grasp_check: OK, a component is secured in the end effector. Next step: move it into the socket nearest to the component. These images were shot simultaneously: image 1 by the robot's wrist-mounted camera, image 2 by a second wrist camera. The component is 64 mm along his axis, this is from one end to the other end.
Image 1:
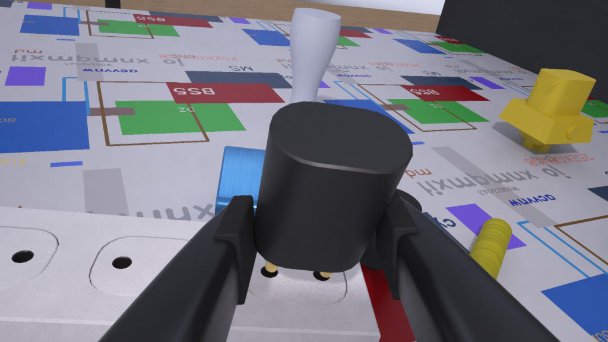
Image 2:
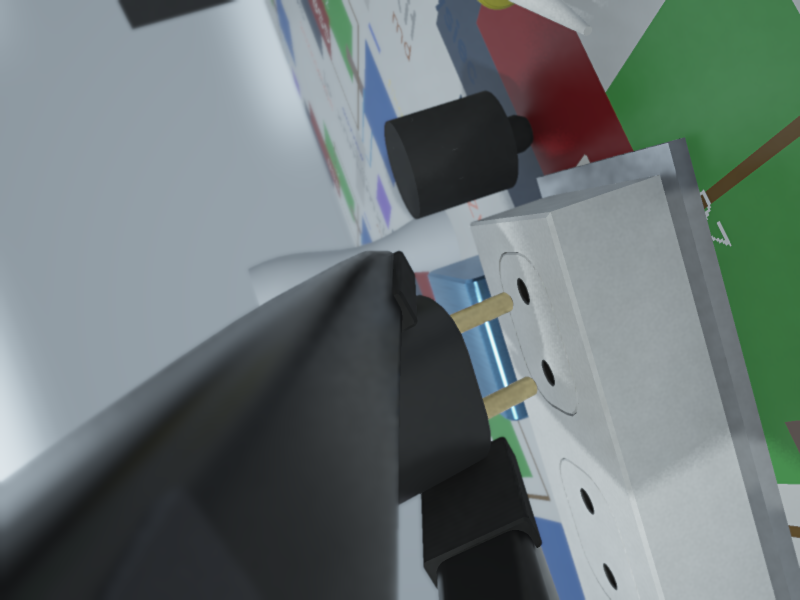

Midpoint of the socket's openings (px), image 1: (295, 273)
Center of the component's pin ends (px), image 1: (298, 269)
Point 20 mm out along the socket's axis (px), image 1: (304, 228)
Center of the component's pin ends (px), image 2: (520, 343)
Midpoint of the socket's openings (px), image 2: (535, 332)
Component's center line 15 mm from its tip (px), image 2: (463, 370)
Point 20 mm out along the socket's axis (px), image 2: (450, 363)
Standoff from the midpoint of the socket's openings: 5.3 mm
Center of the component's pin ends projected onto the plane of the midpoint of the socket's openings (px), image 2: (542, 335)
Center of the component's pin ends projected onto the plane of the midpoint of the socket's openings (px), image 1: (296, 281)
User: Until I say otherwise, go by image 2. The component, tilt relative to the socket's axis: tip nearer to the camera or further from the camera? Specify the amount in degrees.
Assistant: Further, 17 deg
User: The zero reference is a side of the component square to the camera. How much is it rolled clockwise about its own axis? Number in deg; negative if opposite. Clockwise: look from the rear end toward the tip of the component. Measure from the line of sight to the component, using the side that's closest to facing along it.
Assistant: 19
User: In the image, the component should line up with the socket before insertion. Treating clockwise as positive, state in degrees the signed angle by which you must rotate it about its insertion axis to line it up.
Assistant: -2°
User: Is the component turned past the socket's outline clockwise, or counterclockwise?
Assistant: clockwise
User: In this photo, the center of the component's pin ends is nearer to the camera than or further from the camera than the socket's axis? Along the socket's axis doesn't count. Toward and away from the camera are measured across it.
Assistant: Nearer
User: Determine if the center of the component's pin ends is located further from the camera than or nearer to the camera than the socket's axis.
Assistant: Nearer
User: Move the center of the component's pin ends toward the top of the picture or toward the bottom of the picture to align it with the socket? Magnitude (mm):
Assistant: Up, 1.0 mm
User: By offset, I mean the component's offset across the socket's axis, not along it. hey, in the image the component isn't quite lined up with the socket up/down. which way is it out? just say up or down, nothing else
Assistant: down
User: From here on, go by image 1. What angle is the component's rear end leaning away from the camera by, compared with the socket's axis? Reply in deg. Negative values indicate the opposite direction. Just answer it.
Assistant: -17
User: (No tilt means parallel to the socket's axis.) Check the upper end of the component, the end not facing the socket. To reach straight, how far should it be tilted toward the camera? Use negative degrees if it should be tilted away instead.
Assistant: -17°
